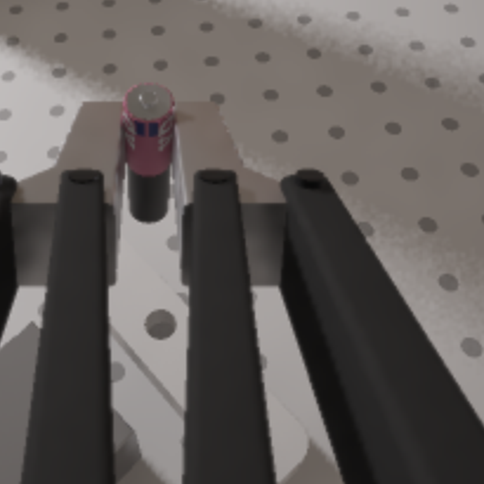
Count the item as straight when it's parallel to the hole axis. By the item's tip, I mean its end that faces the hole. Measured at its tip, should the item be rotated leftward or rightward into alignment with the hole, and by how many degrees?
Rightward, 3°
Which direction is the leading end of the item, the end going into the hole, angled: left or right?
left
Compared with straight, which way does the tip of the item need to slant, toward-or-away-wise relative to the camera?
Toward the camera
